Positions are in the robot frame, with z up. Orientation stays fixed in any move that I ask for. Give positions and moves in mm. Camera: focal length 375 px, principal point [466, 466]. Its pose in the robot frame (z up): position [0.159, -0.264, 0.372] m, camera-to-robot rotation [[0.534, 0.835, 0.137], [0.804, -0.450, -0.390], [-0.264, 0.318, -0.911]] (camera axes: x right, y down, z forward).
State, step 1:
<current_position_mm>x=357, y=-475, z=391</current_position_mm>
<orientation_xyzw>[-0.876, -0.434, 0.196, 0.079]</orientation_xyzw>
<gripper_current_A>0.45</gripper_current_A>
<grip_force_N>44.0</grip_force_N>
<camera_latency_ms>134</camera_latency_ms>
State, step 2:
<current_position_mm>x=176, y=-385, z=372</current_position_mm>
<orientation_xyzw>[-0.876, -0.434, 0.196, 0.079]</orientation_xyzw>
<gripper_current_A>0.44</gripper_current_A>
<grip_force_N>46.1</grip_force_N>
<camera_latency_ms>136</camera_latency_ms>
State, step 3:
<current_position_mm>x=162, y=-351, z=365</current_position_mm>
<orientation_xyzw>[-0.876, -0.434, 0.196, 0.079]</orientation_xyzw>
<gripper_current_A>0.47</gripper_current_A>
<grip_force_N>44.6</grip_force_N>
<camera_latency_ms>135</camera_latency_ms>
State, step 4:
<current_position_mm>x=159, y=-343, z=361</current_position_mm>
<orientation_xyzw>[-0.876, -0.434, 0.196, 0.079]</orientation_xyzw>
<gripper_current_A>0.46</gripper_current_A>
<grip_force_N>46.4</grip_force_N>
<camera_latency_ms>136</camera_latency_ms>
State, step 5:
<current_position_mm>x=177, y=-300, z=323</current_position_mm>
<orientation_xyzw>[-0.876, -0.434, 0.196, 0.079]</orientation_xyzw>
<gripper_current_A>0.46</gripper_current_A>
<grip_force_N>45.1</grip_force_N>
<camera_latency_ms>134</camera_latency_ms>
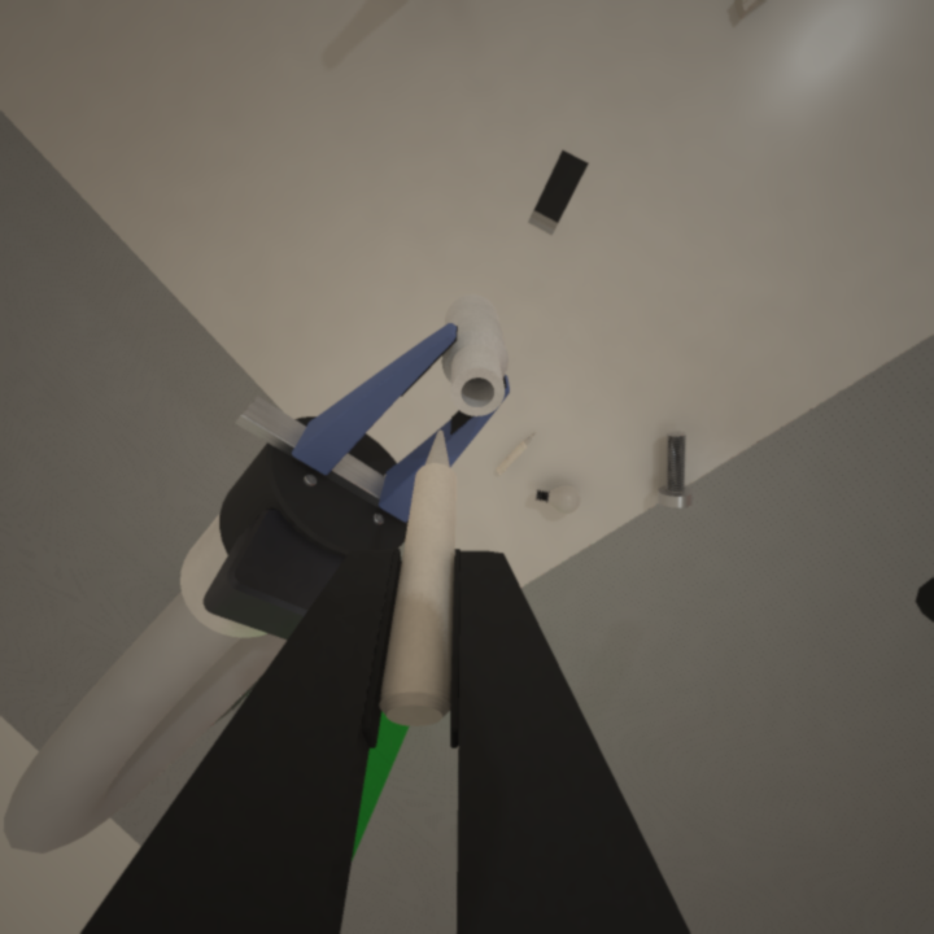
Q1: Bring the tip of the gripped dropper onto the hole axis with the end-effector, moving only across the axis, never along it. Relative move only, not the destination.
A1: x=9, y=6, z=-5
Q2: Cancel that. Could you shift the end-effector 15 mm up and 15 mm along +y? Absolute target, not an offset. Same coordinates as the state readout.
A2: x=177, y=-285, z=338
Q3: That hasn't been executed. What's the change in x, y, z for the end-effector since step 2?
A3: x=1, y=85, z=-49
